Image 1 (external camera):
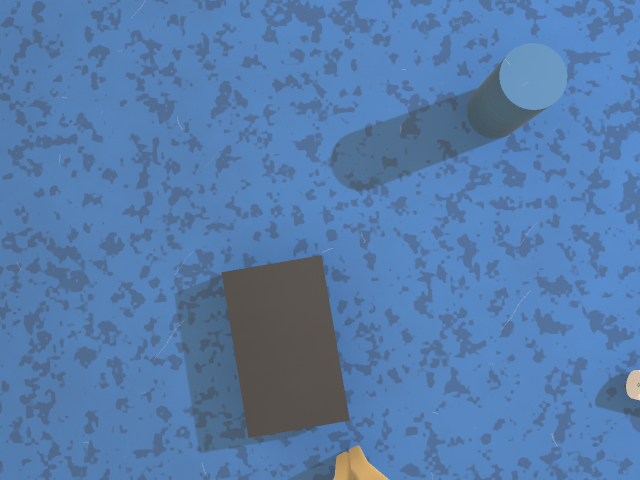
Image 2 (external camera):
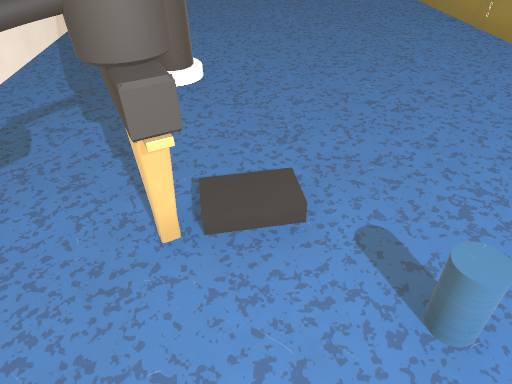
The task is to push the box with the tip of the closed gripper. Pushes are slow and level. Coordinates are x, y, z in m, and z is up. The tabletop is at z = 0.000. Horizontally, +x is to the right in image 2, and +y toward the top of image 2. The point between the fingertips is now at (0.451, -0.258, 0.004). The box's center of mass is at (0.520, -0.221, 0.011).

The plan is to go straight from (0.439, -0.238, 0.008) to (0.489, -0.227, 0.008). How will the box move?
It slides along with almost no turn.
